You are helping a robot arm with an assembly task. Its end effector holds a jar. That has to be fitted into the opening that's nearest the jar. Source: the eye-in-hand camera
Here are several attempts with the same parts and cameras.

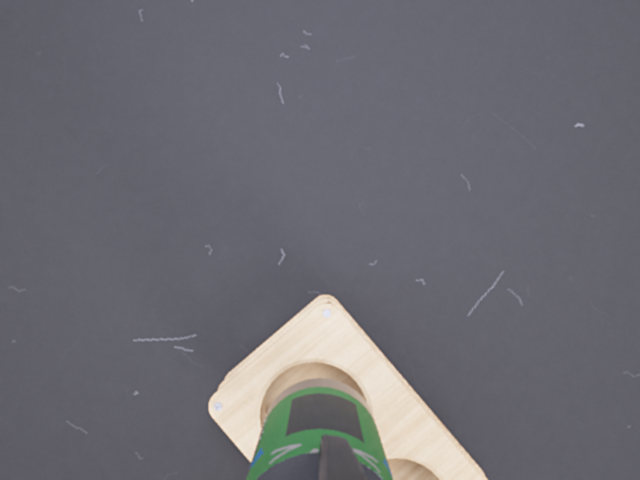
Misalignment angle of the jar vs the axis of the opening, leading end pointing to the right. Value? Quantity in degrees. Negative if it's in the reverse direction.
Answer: 0

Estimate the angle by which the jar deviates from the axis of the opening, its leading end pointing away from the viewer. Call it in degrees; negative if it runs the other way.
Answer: 0

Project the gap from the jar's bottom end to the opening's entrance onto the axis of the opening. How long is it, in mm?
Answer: 20 mm

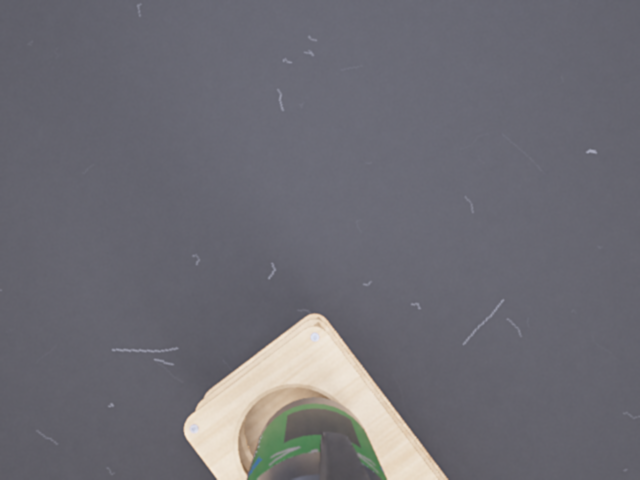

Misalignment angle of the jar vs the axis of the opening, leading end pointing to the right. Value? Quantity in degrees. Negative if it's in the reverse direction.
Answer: -1

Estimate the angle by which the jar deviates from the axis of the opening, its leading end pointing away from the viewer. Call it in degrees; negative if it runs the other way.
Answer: 6

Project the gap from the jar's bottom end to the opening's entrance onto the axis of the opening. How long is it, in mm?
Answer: 6 mm

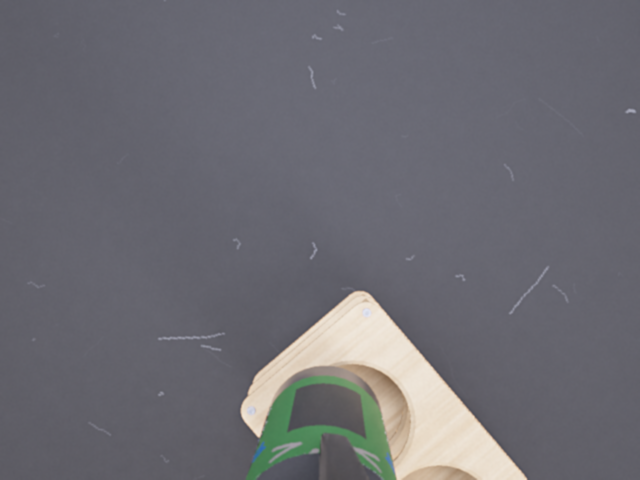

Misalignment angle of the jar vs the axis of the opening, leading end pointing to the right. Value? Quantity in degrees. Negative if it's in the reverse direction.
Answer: 1

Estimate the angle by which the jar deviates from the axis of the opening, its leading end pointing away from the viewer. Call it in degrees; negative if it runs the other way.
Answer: -2

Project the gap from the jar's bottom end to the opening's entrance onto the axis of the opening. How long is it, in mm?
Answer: 6 mm

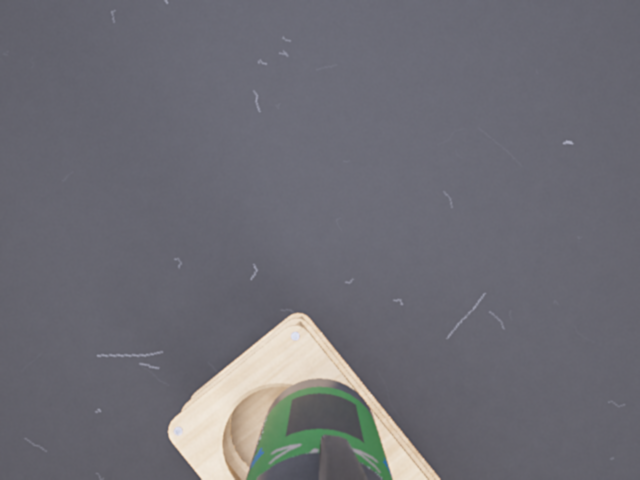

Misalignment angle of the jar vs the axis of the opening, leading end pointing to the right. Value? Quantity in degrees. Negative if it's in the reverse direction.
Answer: 0

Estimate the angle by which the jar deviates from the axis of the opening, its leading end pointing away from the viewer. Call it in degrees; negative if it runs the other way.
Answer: 0

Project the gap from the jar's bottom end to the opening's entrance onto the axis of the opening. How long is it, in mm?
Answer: 7 mm

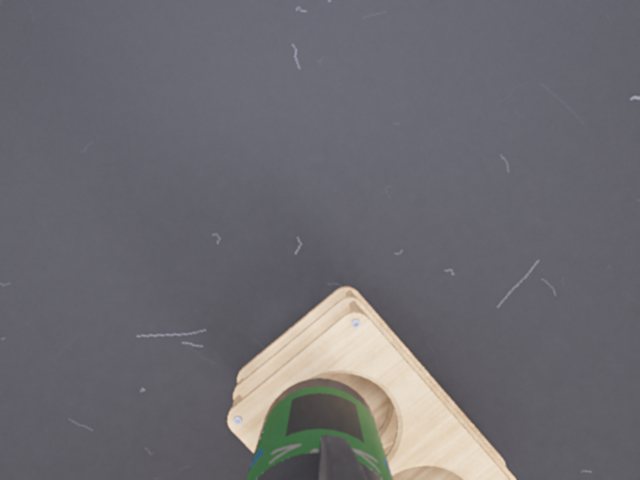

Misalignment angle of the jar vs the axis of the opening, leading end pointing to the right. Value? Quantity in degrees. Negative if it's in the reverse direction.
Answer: 1

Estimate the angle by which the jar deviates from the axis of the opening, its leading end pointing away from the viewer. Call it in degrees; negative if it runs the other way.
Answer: 11

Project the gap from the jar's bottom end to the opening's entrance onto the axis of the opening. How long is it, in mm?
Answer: 5 mm

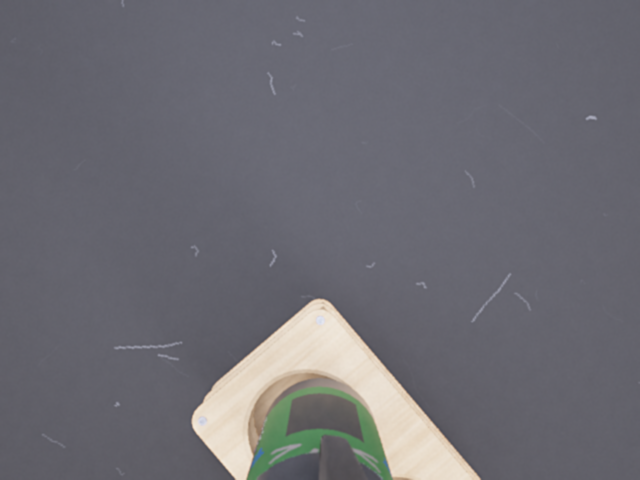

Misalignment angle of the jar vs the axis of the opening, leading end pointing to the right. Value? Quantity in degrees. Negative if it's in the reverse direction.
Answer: 0

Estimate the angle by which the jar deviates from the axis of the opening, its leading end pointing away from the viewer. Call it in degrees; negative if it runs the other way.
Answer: 0

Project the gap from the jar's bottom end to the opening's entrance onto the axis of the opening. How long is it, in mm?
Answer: 0 mm

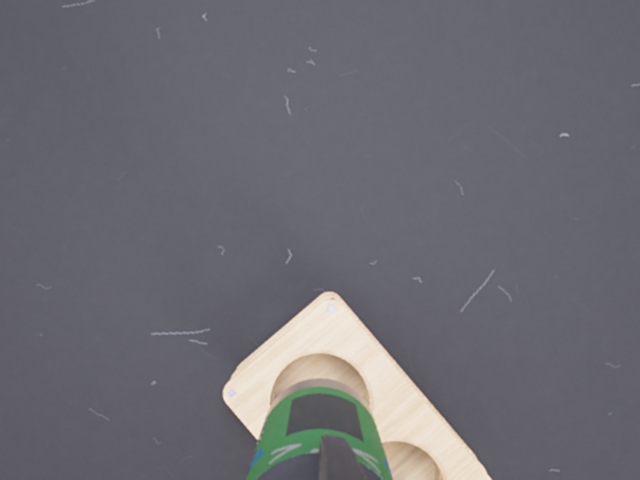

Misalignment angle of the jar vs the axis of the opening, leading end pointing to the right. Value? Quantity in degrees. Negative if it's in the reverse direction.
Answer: 0

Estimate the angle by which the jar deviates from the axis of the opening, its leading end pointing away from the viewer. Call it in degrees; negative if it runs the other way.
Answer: 0

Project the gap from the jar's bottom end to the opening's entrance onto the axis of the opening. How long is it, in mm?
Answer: 45 mm

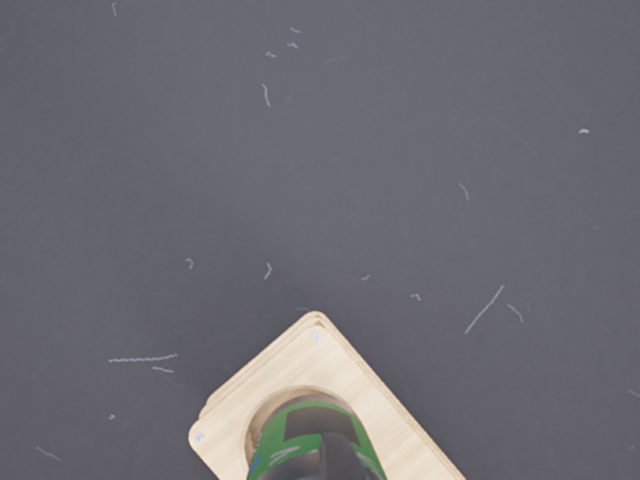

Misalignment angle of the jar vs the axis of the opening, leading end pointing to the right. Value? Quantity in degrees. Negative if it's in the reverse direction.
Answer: -1

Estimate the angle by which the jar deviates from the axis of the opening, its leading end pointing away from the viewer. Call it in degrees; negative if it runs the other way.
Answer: 6

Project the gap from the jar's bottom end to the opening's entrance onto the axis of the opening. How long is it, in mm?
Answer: 3 mm
